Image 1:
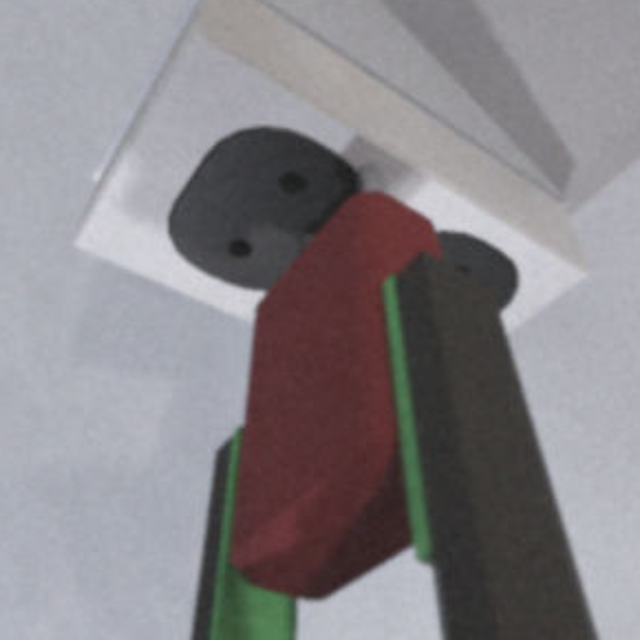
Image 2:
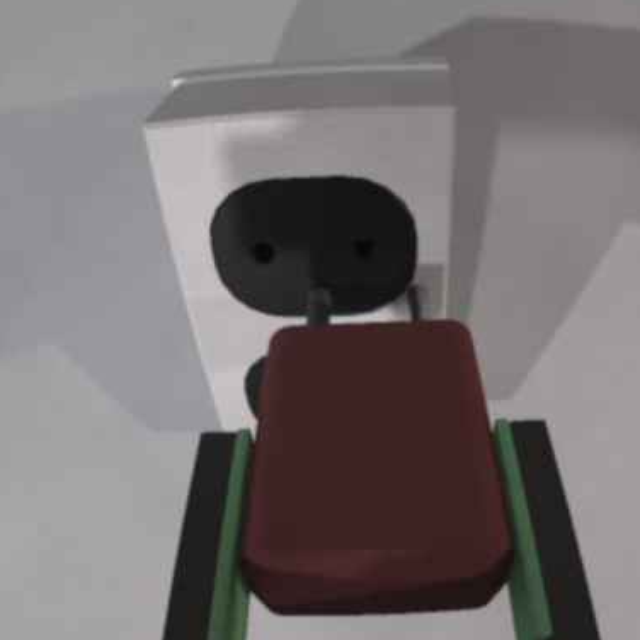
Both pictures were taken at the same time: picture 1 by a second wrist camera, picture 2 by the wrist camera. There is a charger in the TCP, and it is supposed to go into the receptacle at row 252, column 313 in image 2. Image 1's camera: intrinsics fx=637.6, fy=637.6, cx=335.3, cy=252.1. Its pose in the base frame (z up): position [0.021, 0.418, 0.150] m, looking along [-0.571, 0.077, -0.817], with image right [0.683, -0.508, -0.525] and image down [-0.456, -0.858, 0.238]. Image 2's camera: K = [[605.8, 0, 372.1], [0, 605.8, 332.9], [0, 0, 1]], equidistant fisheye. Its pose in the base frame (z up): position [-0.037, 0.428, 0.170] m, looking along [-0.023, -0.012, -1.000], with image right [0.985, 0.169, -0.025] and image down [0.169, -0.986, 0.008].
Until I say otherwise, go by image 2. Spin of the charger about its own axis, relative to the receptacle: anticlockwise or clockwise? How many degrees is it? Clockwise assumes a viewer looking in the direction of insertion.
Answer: 0°

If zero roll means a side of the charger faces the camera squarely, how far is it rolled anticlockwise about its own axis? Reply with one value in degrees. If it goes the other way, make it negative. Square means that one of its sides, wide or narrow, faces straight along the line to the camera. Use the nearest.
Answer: 1

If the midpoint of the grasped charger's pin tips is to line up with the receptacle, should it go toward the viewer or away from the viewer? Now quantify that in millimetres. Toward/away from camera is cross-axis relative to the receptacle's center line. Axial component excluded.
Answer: Toward, 8.1 mm

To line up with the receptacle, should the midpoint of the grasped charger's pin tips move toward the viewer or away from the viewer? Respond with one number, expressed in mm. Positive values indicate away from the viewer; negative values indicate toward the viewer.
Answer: -8.1

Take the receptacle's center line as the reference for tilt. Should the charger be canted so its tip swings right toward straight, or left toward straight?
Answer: Right

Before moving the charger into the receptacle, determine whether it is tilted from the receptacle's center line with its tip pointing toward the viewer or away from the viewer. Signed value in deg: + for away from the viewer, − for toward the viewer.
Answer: 0

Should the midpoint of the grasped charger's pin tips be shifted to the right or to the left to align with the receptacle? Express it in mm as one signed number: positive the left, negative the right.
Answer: 11.2

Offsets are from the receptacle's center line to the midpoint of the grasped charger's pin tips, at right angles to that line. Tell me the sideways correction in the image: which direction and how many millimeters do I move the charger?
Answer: Left, 11.2 mm

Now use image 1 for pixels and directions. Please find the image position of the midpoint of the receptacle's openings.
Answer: (265, 218)

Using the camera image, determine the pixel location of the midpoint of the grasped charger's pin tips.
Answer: (338, 207)

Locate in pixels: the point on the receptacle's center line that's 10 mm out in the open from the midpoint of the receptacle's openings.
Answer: (260, 254)

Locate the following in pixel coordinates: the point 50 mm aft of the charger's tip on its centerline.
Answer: (348, 450)

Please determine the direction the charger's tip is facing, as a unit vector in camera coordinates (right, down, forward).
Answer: [-0.02, -0.65, 0.76]

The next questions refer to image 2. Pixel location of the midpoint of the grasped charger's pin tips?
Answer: (368, 293)

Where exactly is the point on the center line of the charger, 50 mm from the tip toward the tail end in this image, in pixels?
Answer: (376, 518)

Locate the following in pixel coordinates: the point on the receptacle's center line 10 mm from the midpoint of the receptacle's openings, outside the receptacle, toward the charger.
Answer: (308, 283)

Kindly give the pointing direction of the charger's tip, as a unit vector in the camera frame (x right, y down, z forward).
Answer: [-0.02, -0.65, 0.76]

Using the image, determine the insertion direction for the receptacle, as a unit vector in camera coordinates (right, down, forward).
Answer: [0.01, -0.65, 0.76]

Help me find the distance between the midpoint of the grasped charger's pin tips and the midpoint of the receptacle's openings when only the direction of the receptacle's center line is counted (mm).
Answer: 0.5 mm

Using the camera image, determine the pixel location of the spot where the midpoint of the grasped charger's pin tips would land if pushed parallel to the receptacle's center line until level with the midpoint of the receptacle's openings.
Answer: (368, 291)

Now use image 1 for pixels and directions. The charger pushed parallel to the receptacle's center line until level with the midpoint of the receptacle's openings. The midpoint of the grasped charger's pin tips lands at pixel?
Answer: (337, 206)

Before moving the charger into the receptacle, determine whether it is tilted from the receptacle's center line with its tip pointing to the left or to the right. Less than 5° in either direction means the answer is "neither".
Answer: neither

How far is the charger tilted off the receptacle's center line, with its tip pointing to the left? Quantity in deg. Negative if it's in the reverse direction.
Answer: 1

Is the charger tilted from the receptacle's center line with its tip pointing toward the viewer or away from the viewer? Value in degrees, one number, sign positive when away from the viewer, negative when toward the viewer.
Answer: 1
